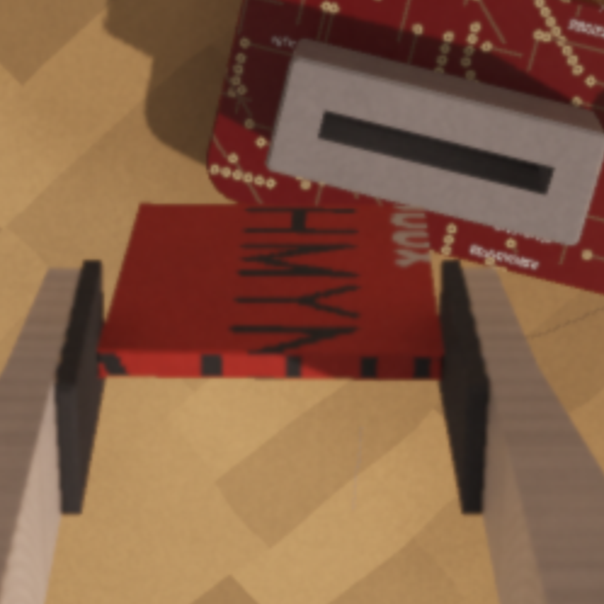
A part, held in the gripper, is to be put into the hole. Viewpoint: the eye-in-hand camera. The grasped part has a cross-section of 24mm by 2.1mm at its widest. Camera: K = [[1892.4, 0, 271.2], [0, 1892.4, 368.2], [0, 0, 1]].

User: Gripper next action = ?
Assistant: Tilt the part's back end 6 deg toward the top of the picture, pivoting on its leading end. Turn it 13 deg clockwise, as seen from its back end. Move the part 13.9 mm to the right and 2.7 mm toward the bottom of the picture. Then guide it straight in.
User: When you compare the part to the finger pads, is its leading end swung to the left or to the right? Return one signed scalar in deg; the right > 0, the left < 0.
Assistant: 2
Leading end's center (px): (281, 215)
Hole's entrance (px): (435, 152)
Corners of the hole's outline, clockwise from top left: (324, 109), (555, 167), (546, 195), (317, 138)
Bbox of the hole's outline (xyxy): [317, 109, 555, 195]
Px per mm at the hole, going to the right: 9.5
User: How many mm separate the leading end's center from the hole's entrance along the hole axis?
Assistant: Hard to tell from nearly end-on: about 31 to 52 mm. A look from the side would help.
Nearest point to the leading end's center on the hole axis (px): (445, 249)
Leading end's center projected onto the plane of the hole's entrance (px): (303, 125)
